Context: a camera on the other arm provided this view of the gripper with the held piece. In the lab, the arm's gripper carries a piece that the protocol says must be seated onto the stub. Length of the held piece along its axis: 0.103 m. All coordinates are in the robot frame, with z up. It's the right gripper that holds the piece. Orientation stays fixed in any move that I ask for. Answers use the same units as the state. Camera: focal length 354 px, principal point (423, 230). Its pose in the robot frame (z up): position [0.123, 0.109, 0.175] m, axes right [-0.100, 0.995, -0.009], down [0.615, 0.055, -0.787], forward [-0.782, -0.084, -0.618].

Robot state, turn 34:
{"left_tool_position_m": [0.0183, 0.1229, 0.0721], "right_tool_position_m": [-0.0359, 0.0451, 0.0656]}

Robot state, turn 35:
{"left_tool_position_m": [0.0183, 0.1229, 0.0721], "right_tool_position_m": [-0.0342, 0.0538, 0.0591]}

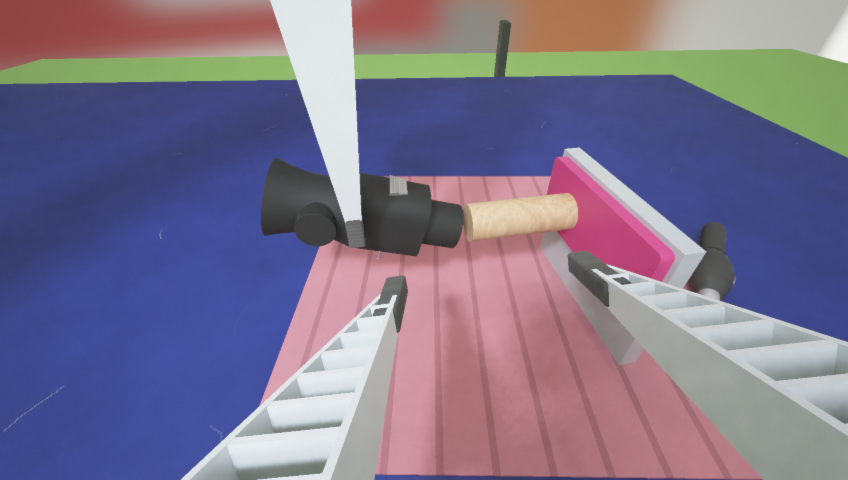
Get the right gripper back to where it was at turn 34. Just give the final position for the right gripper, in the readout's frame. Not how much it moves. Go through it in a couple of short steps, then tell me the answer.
Now at [-0.0342, 0.0538, 0.0591]
Move by [-0.0017, -0.0087, 0.0065]
x: -0.0342 - 0.0017 = -0.0359
y: 0.0538 - 0.0087 = 0.0451
z: 0.0591 + 0.0065 = 0.0656
Answer: [-0.0359, 0.0451, 0.0656]
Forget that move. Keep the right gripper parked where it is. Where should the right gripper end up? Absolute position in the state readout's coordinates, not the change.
[-0.0342, 0.0538, 0.0591]
